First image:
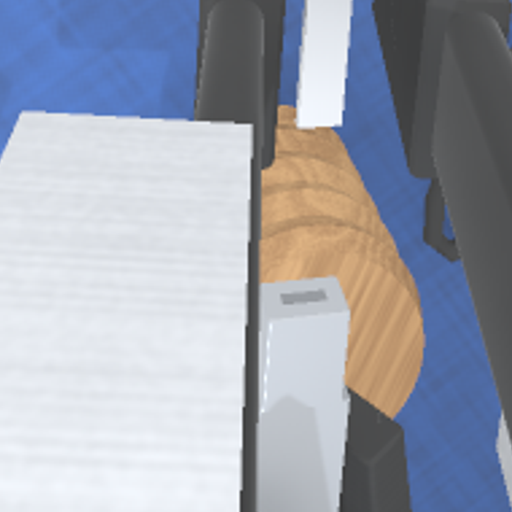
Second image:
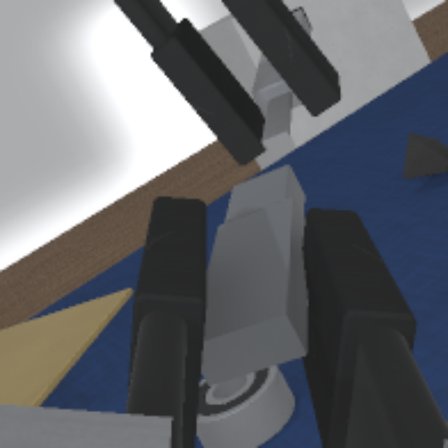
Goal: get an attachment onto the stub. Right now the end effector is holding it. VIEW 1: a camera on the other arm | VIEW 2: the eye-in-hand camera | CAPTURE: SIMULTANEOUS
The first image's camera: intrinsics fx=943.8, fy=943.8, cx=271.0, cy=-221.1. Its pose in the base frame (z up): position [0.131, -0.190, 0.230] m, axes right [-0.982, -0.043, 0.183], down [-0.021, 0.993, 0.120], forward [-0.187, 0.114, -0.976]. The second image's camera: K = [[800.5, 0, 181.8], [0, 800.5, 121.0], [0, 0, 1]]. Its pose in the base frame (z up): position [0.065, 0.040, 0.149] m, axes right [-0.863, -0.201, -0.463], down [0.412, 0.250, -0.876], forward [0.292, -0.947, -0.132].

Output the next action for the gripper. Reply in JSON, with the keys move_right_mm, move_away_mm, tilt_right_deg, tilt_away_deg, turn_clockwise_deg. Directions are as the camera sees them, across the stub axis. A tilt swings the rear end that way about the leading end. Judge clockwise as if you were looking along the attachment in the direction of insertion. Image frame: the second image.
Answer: {"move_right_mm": 0.1, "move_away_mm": -0.1, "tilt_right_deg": 0, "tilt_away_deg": 0, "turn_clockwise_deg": 0}

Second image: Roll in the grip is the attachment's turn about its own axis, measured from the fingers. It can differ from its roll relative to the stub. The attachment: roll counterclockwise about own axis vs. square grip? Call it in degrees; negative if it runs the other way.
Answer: 31.0

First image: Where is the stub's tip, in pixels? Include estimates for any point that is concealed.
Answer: [318, 123]

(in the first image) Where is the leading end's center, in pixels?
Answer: [303, 297]

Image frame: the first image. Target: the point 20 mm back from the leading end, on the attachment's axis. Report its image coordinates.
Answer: [293, 415]

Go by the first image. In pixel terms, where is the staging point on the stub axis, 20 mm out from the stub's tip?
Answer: [308, 252]

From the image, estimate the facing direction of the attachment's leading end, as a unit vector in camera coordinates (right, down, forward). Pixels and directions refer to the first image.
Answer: [0.07, -0.97, -0.21]

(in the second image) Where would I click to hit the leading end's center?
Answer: [268, 191]

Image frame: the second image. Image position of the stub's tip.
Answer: [275, 139]

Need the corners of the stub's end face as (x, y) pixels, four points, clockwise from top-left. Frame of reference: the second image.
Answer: [261, 141], [286, 131], [289, 137], [264, 147]

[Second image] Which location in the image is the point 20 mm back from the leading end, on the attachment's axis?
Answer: [261, 242]

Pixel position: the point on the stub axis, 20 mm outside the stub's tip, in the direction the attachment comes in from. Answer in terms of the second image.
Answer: [271, 175]

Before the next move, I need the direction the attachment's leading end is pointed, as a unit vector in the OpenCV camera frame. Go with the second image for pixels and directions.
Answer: [0.16, -0.34, 0.93]

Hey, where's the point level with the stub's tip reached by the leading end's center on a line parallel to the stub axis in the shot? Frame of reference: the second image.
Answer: [275, 139]

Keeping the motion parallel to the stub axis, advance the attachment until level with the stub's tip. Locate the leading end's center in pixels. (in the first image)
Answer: [317, 123]
